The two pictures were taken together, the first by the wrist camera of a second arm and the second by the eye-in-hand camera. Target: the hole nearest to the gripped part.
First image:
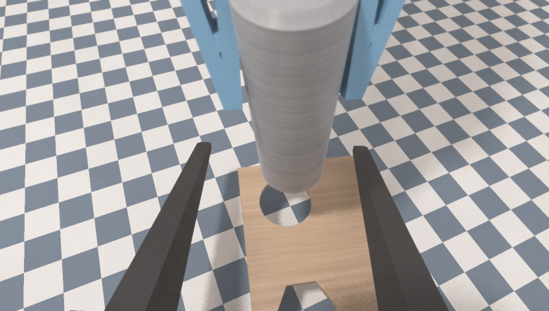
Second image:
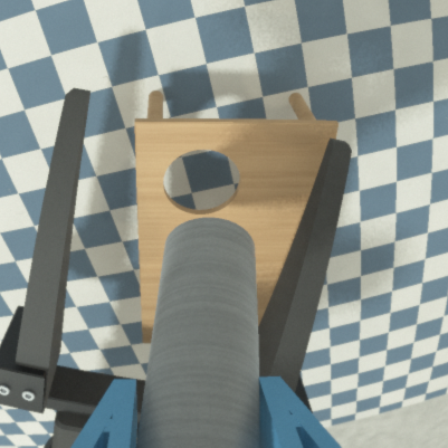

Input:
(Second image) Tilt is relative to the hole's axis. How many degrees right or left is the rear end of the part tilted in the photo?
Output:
6° left.

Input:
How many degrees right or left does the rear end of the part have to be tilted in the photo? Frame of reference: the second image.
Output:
6° right.

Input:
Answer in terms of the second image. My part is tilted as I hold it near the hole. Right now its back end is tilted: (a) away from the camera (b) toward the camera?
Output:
a
